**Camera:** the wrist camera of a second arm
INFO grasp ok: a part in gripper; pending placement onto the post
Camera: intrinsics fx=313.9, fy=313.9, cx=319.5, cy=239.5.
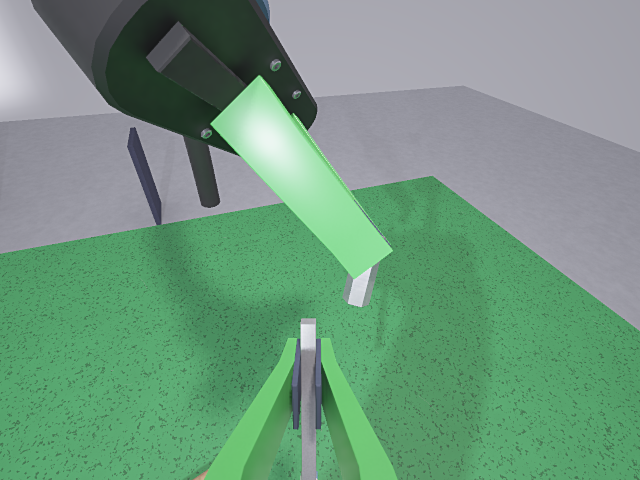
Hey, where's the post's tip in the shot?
(308, 321)
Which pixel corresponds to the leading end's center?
(355, 301)
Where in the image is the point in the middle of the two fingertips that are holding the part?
(373, 260)
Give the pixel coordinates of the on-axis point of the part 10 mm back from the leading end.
(360, 282)
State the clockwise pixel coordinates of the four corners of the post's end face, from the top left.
(301, 318), (316, 318), (315, 324), (300, 324)
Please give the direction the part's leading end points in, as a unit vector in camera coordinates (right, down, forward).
[-0.20, 0.96, 0.20]
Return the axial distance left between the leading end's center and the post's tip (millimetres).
2.0 mm
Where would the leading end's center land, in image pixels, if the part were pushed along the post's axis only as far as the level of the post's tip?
(355, 305)
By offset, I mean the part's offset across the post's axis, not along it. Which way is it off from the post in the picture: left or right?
Right
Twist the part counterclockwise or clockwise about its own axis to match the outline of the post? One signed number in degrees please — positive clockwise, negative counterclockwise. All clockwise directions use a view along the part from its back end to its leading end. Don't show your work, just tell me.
-10.3
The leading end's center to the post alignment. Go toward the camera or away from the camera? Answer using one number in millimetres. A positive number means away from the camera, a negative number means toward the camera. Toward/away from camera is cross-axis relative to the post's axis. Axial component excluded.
-21.0
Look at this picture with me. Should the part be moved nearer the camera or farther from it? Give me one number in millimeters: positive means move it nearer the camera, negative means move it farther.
+21.0 mm
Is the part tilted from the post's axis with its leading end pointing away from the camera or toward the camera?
away
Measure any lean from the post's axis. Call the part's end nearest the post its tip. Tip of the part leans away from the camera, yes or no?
Yes
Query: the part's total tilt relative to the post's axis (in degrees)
12.8 degrees
